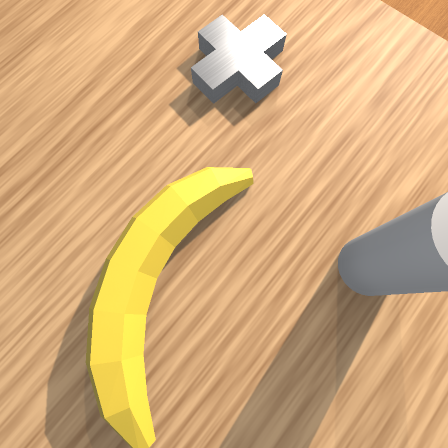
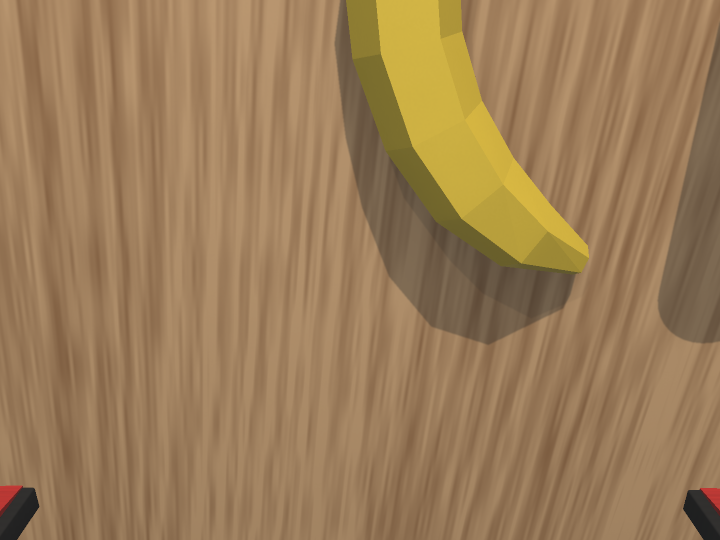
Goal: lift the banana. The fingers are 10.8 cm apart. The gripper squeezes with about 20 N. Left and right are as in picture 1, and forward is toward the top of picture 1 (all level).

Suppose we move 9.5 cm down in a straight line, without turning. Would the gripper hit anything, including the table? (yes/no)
no
